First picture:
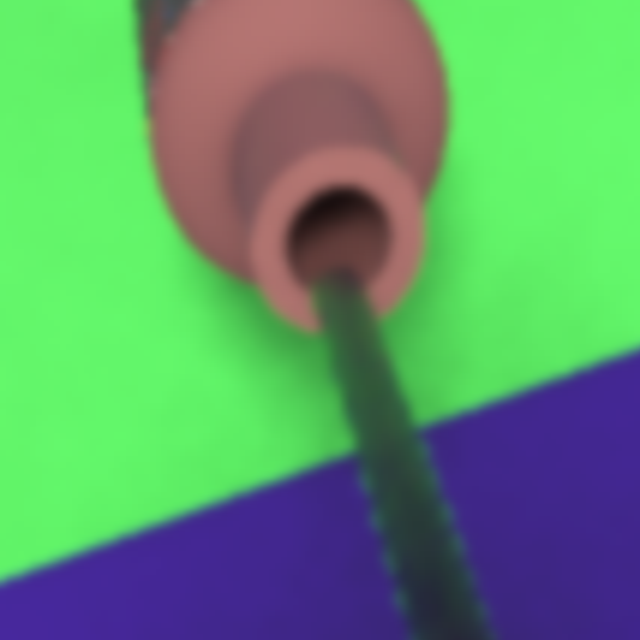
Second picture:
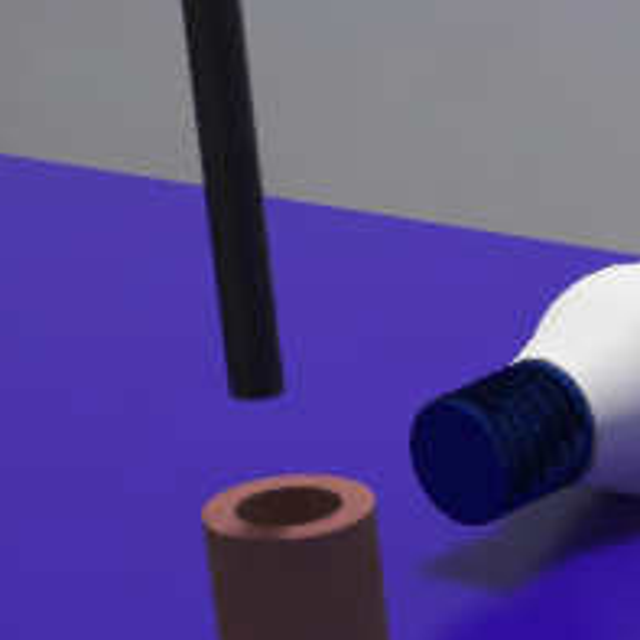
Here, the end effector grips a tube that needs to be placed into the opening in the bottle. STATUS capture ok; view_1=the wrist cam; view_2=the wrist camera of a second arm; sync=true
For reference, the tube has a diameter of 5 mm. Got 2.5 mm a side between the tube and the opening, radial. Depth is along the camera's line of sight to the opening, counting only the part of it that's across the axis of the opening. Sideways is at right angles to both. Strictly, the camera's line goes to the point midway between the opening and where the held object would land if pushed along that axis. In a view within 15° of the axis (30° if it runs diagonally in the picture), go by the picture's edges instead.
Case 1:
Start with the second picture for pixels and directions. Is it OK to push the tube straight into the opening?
Yes. It's lined up and straight, so slide it straight in.
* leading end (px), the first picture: (339, 296)
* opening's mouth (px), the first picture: (338, 242)
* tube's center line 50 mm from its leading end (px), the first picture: (408, 507)
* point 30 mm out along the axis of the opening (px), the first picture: (374, 347)
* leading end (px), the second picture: (257, 391)
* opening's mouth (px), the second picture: (288, 506)
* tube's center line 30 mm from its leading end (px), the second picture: (217, 50)
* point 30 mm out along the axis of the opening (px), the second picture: (250, 180)
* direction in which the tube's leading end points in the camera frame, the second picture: [0.04, 0.88, 0.48]
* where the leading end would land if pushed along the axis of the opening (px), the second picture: (271, 510)
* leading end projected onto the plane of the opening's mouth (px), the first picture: (327, 259)
